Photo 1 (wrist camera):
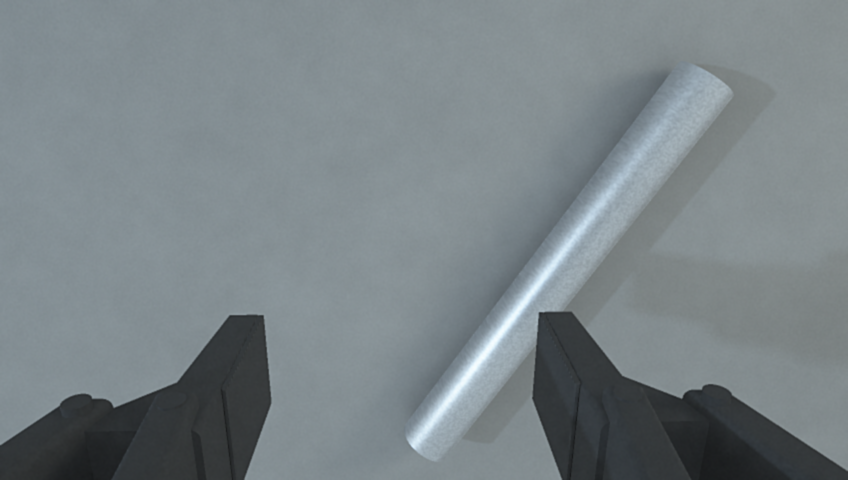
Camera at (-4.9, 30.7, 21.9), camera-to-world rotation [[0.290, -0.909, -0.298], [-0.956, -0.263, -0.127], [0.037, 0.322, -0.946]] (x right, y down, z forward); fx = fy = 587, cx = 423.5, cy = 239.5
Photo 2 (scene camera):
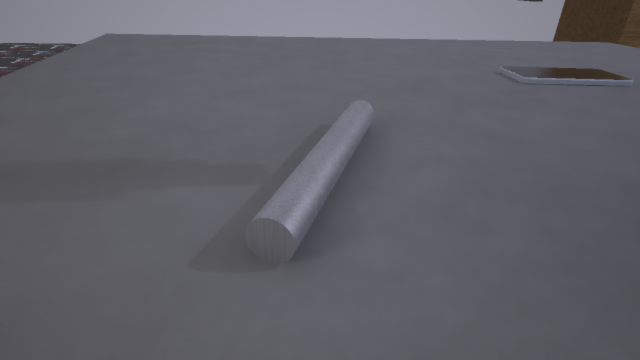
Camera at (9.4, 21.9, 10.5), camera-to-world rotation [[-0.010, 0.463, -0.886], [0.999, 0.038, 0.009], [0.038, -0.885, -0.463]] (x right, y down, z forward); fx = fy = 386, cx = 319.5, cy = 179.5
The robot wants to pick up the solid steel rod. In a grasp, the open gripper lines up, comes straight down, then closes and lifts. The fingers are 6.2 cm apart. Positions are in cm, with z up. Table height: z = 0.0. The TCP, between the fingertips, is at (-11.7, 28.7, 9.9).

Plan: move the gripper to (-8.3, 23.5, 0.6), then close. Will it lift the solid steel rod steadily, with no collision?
No.
